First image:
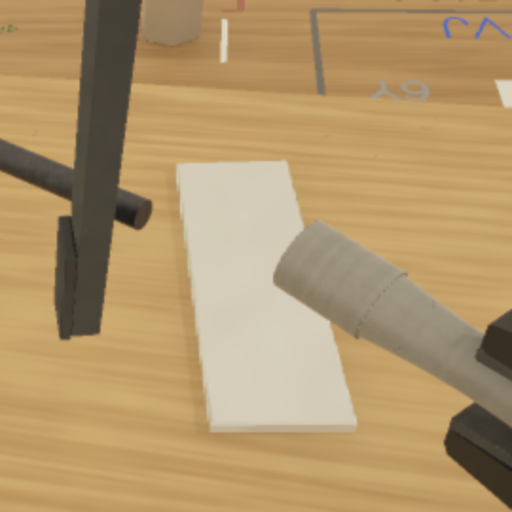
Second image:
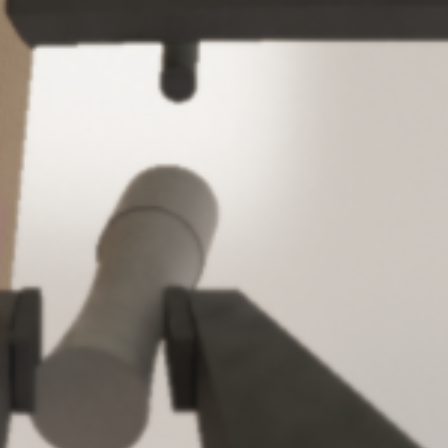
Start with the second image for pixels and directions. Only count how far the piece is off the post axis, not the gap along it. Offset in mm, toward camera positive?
-6.4 mm
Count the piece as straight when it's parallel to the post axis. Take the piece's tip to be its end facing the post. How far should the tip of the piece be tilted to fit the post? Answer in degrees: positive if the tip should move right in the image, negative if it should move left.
-7°
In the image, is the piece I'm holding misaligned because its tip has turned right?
Yes
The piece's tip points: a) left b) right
b
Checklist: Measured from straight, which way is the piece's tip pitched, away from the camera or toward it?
The tip is pitched 7° away from the camera.
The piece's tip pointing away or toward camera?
away
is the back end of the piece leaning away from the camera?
no
